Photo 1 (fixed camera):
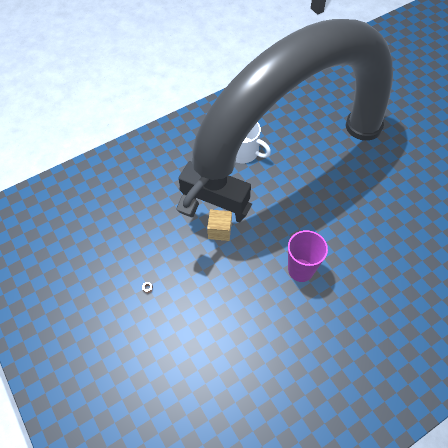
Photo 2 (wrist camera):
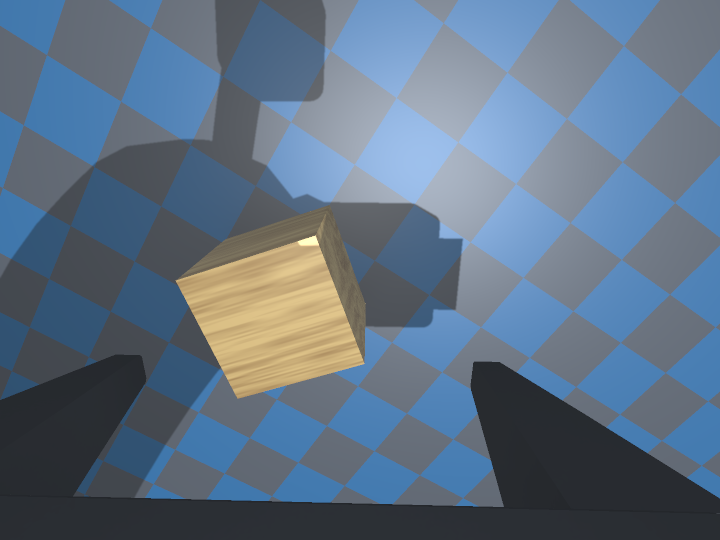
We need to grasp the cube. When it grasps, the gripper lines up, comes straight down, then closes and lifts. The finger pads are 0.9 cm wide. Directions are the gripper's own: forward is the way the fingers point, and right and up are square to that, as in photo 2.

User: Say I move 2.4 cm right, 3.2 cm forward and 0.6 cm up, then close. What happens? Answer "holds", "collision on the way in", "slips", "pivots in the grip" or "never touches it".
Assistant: collision on the way in

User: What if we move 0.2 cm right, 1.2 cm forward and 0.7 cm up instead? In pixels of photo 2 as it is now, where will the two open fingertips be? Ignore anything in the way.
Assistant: [164, 329] and [470, 335]

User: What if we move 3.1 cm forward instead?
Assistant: [187, 320] and [451, 324]

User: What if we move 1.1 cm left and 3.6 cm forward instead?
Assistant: [164, 313] and [419, 317]
